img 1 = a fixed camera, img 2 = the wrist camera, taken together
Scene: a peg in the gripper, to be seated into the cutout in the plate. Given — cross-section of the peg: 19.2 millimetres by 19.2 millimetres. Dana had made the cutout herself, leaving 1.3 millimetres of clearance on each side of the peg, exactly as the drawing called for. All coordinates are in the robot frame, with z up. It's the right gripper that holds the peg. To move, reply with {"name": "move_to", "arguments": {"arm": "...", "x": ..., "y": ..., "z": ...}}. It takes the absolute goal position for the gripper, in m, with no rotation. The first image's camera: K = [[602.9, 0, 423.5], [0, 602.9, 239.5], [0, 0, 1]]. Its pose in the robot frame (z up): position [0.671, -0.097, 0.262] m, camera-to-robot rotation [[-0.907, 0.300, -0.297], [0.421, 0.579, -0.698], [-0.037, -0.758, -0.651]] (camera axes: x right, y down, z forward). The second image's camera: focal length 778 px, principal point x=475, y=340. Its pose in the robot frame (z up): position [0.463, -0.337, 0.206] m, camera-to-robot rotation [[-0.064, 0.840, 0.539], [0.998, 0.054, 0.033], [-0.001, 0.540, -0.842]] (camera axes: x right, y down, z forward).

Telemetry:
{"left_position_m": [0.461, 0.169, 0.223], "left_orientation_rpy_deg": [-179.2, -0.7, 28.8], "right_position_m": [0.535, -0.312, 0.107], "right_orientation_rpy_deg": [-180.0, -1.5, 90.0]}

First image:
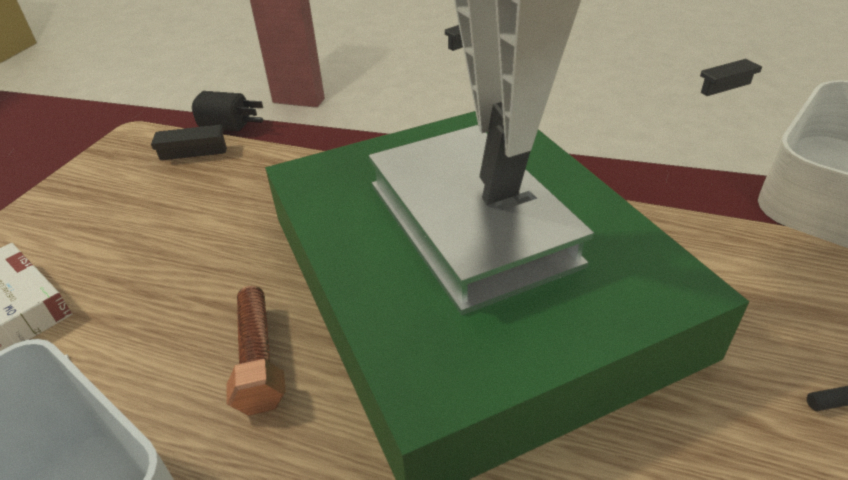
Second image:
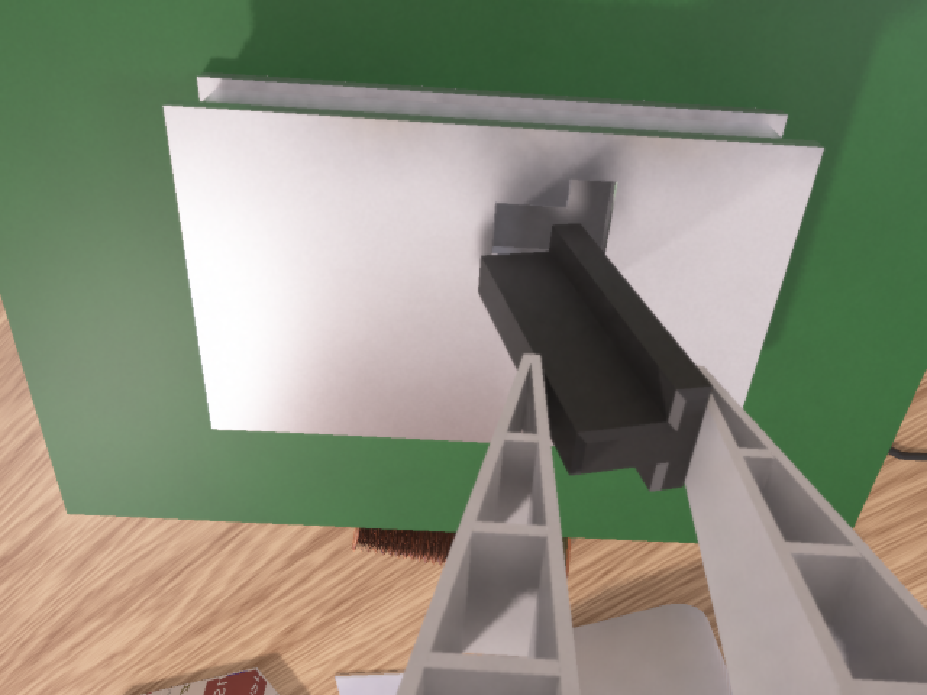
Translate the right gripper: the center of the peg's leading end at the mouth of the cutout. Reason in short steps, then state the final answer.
Now at [0.535, -0.312, 0.107]
Move by [-0.007, 0.004, -0.002]
x: 0.535 - 0.007 = 0.528
y: -0.312 + 0.004 = -0.308
z: 0.107 - 0.002 = 0.105
Final answer: {"name": "move_to", "arguments": {"arm": "right", "x": 0.528, "y": -0.308, "z": 0.105}}
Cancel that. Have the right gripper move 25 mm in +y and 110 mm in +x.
{"name": "move_to", "arguments": {"arm": "right", "x": 0.645, "y": -0.287, "z": 0.107}}
